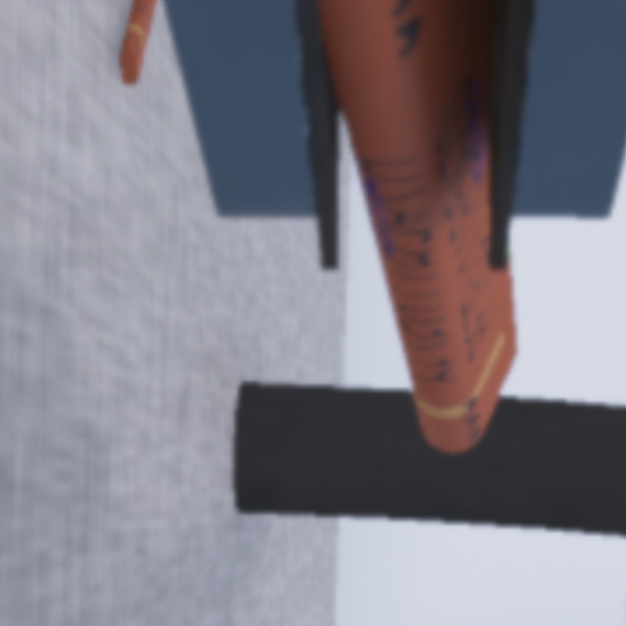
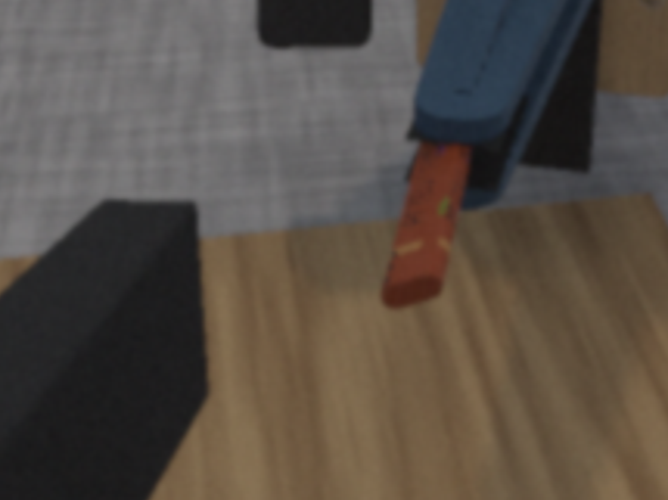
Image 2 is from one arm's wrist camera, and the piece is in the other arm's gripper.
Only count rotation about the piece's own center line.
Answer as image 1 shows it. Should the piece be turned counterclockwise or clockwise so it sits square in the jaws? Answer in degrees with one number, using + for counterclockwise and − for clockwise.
24.4

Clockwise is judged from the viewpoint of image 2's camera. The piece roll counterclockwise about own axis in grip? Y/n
yes

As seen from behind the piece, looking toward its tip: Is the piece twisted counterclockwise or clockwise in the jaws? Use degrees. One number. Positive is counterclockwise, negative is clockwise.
-24.4

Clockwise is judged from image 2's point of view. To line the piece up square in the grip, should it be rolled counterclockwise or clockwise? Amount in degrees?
clockwise, 24.4°
